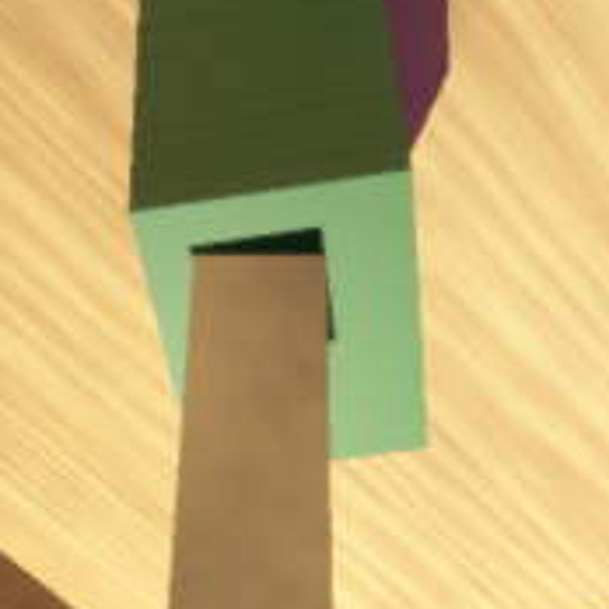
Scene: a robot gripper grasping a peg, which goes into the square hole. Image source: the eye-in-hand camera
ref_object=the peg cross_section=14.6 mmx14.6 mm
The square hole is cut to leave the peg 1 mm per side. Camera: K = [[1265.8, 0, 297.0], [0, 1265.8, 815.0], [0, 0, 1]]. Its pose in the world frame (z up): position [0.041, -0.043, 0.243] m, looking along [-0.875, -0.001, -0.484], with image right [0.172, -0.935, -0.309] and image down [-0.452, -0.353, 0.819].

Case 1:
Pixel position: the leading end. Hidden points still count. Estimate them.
(261, 309)

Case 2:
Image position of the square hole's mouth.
(265, 295)

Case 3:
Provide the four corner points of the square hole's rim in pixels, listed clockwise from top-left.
(188, 245), (322, 225), (336, 341), (213, 358)

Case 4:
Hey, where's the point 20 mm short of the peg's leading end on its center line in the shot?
(258, 426)

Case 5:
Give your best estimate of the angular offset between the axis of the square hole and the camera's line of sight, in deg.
34

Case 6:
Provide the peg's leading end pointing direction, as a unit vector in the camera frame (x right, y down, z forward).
[0.00, -0.84, 0.54]

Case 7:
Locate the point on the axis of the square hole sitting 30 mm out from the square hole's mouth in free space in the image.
(273, 452)

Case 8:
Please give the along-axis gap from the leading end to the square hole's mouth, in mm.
16.9

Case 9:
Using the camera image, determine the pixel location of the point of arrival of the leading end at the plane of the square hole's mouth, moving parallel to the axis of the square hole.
(257, 225)

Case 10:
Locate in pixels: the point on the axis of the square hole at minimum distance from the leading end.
(269, 379)

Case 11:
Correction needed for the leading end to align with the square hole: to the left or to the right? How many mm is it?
0.6 mm right

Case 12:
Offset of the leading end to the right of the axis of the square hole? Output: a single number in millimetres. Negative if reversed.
-0.6

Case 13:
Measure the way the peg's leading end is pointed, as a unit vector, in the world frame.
[-0.10, 0.30, -0.95]

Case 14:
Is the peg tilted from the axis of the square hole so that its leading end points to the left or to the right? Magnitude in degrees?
3° right

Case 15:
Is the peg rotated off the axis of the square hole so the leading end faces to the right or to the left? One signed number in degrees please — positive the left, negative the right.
-3

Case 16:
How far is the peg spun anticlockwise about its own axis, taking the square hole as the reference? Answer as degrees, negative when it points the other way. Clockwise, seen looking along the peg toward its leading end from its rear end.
-8

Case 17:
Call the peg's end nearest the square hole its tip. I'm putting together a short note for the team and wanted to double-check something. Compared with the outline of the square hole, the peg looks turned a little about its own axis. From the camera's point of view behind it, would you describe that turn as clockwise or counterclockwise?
Clockwise

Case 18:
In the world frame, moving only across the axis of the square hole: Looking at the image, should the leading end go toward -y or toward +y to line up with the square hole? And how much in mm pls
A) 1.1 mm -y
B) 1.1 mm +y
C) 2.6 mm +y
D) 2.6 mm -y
D

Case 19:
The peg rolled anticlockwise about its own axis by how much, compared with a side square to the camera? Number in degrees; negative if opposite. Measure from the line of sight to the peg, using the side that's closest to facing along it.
3

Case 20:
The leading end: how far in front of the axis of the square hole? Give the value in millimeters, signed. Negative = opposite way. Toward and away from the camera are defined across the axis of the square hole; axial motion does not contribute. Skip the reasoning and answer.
9.7

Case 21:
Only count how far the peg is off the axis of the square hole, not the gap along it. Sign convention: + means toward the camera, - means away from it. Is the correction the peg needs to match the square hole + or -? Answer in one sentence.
The correction is -.

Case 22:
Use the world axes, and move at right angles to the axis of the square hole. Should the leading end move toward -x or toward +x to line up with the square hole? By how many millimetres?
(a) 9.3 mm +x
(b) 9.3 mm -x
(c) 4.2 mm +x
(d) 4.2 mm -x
b

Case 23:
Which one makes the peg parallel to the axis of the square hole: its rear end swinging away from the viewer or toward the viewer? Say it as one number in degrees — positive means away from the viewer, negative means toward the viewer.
0

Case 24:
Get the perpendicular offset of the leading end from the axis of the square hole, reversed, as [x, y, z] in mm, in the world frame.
[-9.3, -2.6, 0.2]

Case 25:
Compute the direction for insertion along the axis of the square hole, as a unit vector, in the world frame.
[-0.11, 0.34, -0.93]
